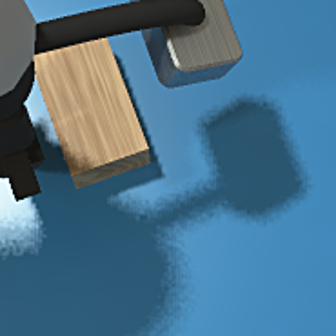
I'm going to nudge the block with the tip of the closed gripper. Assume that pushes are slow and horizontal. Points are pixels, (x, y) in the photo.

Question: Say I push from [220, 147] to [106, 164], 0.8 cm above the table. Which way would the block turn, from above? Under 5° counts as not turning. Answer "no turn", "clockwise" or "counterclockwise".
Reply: clockwise
